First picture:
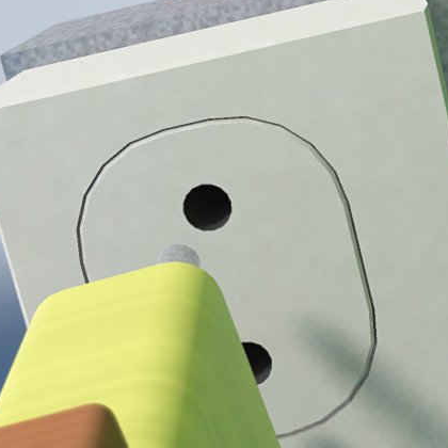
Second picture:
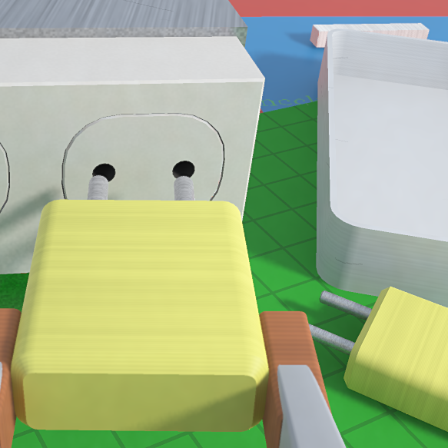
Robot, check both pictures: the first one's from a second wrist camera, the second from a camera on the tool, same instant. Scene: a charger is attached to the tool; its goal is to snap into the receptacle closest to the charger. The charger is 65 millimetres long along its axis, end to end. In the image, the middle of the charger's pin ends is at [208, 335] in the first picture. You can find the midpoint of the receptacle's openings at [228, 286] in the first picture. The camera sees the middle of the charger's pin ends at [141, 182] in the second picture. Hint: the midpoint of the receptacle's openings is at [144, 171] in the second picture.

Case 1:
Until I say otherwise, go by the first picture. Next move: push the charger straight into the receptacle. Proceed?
No. Tilt the charger's tail end 3.9° left and 9.5° to the near side, pivoting on its tip. Roll it 3.3° clockwise, as seen from its tail end. Move the charger 1 mm right and 3 mm to the near side. Then guide it straight in.
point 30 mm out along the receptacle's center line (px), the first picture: [193, 417]
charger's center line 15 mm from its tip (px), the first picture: [194, 428]
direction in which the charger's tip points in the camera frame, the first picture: [-0.02, -0.33, 0.94]
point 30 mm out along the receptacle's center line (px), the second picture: [169, 251]
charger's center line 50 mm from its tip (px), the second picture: [139, 337]
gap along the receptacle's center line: 7 mm
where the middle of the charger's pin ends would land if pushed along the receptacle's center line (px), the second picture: [135, 165]
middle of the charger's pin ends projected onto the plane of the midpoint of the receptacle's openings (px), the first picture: [216, 308]
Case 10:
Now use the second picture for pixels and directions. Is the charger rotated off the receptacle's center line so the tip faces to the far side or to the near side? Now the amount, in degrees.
far side, 4.3°
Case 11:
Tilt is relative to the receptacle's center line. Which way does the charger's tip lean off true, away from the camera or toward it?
Away
